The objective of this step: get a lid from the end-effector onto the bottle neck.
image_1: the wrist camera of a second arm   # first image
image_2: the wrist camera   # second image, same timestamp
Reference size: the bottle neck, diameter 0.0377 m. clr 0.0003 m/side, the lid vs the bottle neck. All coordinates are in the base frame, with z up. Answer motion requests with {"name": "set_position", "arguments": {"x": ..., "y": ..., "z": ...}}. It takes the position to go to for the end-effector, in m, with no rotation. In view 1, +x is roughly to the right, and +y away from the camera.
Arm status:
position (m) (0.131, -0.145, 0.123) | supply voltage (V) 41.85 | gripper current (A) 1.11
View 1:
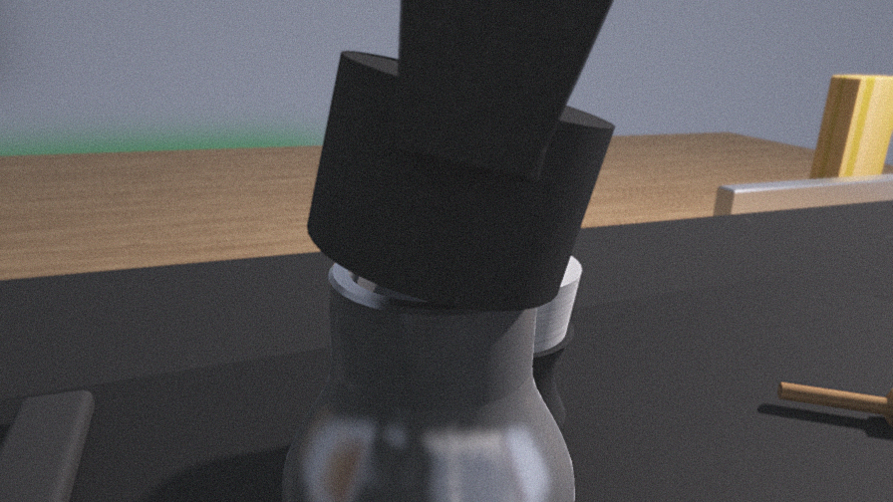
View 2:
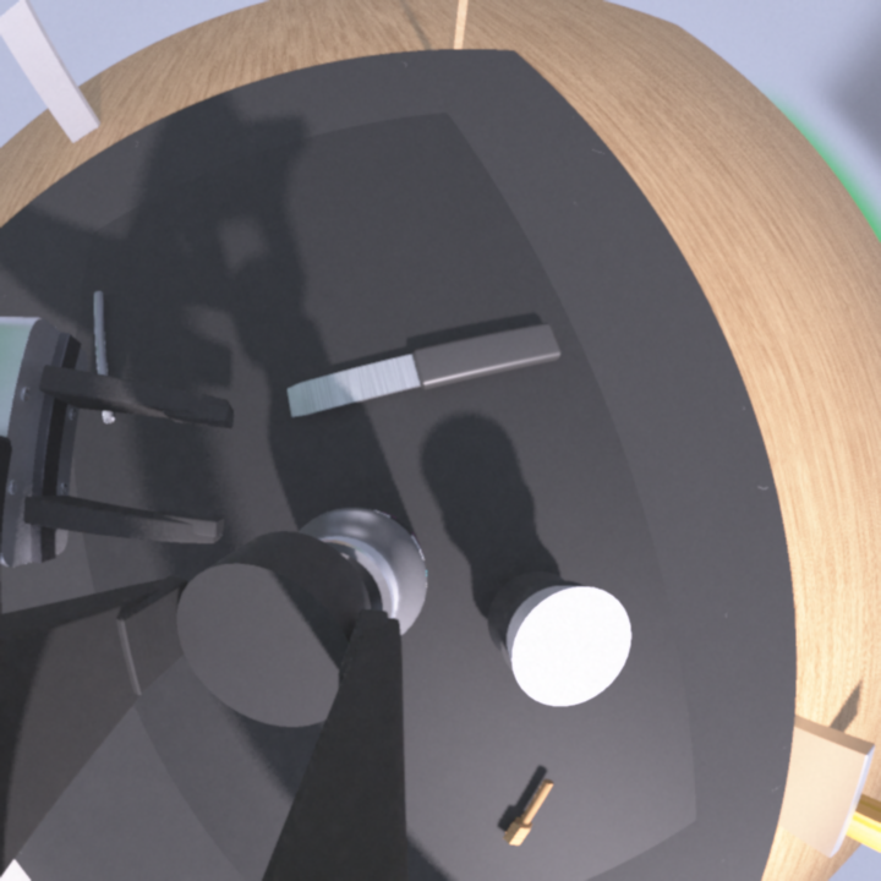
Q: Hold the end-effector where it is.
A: {"name": "set_position", "arguments": {"x": 0.131, "y": -0.145, "z": 0.123}}
